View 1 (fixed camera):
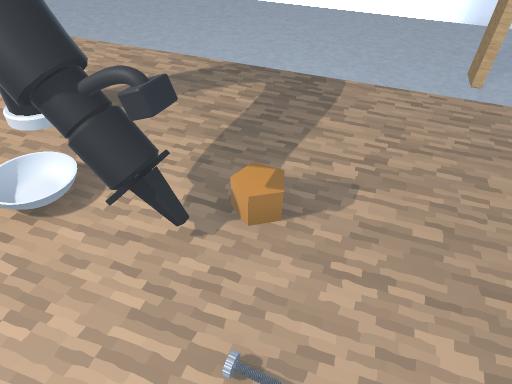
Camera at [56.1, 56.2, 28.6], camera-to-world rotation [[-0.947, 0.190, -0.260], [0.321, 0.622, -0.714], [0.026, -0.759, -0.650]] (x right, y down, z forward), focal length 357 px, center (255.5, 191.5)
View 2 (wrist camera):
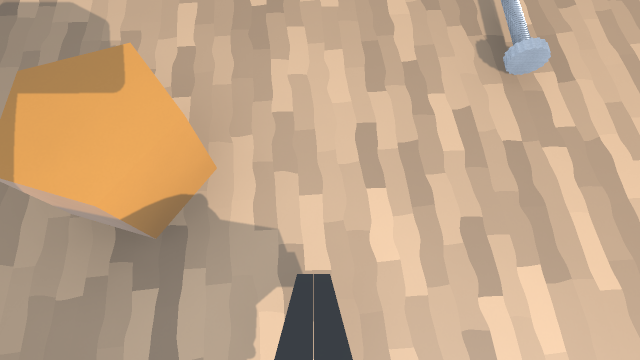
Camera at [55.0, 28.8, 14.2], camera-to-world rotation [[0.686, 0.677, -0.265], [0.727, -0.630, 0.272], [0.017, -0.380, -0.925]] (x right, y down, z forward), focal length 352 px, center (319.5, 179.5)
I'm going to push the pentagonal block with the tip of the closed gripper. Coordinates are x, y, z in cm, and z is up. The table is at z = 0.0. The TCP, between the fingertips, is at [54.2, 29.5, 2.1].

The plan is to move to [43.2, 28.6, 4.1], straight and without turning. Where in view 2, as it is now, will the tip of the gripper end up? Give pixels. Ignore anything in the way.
[83, 64]

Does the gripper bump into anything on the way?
Yes.
